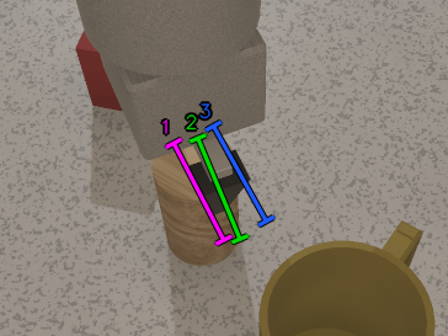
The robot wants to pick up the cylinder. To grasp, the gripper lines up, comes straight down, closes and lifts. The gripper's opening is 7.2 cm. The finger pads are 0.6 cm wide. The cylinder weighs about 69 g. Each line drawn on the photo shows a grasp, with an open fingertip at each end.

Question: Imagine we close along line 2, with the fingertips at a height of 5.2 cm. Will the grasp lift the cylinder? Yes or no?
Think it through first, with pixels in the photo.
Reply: Open fingertips: [197, 138] and [240, 239]
Way in: clear.
The fingers overlap it by 2.1 cm from their tips.
Width at the pads: 4.3 cm
Once gripped, the pads press on it about 10° from head-on.
Weight: about 69 g
Center of mass: [199, 201], 1.1 cm horizontally from the middle of where it's gripped
The pads can hold that.
Answer: Yes
